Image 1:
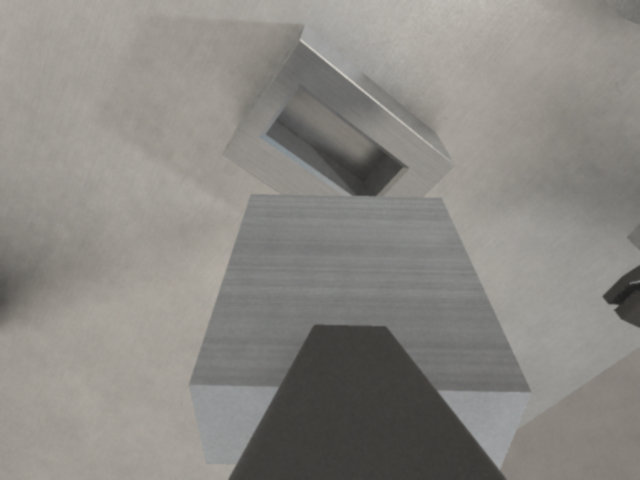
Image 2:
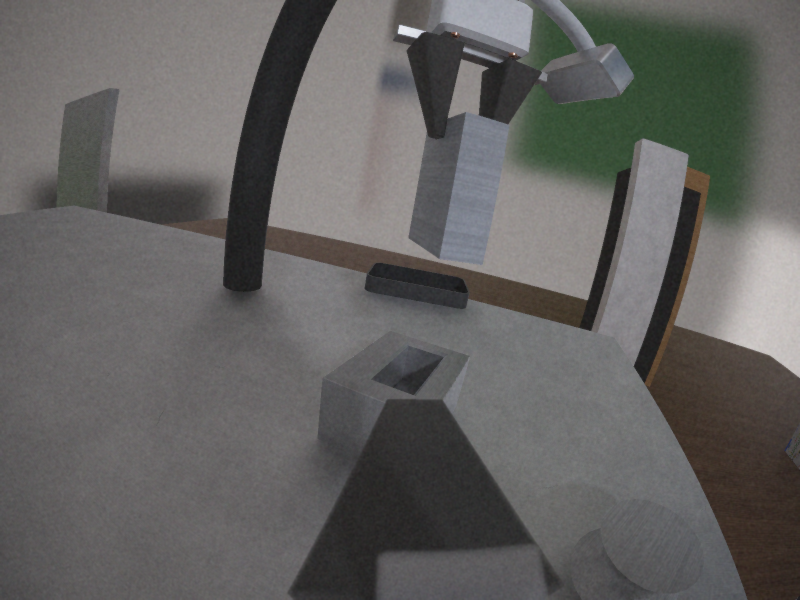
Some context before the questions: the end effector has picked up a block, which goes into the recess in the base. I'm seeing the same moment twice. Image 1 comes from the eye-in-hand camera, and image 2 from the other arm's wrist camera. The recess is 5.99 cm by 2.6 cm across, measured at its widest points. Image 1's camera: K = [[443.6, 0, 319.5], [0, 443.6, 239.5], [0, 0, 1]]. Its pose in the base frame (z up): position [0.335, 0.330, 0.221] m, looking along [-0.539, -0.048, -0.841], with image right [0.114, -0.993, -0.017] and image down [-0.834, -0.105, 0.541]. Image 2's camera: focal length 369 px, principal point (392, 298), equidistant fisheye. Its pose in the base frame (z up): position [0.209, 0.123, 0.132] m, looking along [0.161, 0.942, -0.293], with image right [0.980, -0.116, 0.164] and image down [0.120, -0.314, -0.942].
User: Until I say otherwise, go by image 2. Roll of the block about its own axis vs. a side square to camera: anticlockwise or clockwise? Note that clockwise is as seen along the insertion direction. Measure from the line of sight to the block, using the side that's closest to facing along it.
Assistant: Anticlockwise
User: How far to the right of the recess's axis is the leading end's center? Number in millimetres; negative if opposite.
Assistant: 3.8
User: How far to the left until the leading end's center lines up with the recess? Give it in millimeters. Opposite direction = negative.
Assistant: 3.8
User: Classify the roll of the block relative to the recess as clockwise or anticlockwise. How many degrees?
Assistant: 36 degrees anticlockwise
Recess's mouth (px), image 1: (335, 152)
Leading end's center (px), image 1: (344, 228)
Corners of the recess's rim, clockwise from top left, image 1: (298, 88), (403, 169), (367, 208), (264, 135)
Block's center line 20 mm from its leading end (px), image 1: (346, 266)
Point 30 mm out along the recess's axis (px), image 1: (336, 181)
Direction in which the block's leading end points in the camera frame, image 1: [0.02, -0.54, 0.84]
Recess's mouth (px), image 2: (411, 364)
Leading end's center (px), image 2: (441, 249)
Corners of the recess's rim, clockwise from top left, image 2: (370, 377), (409, 343), (444, 354), (413, 393)
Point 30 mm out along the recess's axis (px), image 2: (420, 319)
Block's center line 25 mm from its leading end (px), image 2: (450, 205)
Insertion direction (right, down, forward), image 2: [-0.16, 0.94, 0.29]
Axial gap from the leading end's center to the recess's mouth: 72.1 mm
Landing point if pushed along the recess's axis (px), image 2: (417, 366)
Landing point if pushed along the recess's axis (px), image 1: (339, 145)
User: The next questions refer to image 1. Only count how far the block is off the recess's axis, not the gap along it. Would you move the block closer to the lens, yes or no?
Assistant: No
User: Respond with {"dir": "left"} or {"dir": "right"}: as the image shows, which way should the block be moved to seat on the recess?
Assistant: {"dir": "left"}
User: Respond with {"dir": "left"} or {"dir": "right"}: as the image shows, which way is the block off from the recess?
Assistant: {"dir": "right"}
